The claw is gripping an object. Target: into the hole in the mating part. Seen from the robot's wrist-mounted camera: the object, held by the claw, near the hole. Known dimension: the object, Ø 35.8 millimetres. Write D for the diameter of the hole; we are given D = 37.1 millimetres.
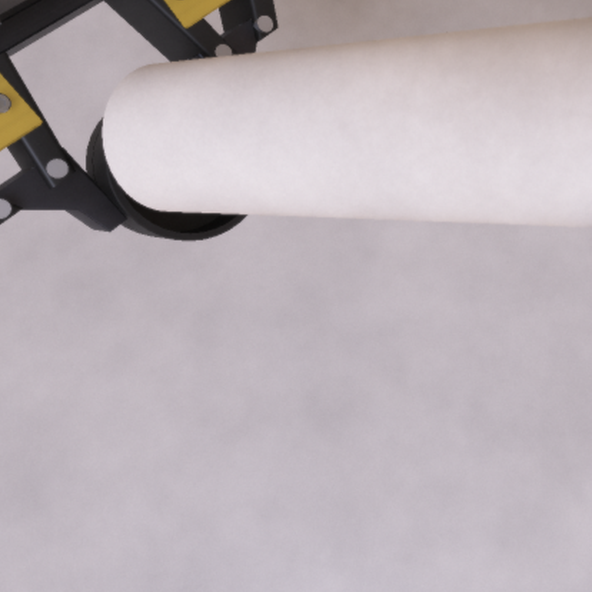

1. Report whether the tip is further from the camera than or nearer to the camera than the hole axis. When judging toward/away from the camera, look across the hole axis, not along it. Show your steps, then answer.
Tip at [169, 137], hole at [191, 162]
Gap along the axis ≈ 9.4 mm
Pushed straight in, it lands at [158, 140]
Its miss has a component of 28.0 px nearer to the camera
Scale that way ≈ 3.99 px/mm
Offset = 28.0 / 3.99 = 7.0 mm
Answer: nearer

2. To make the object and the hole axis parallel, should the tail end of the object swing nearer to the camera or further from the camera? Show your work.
If it were straight, the object would be seen about 17° from end-on
It's seen about 39° from end-on
Its tail end leans 39 - 17 = 22° further from the camera, so its tip points nearer to the camera
Answer: nearer

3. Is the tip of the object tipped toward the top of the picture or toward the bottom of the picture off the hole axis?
up

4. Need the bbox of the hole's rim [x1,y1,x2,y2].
[114, 90, 260, 233]

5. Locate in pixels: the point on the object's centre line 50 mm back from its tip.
[330, 132]

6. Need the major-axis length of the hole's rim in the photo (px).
147 px

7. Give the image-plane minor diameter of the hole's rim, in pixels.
141 px

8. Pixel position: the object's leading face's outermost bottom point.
[180, 209]

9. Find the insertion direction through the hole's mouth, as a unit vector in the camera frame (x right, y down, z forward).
[-0.62, -0.01, 0.79]

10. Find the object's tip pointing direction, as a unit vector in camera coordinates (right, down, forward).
[-0.87, -0.02, 0.49]

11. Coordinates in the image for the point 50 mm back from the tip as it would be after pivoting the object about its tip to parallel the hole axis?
[248, 121]
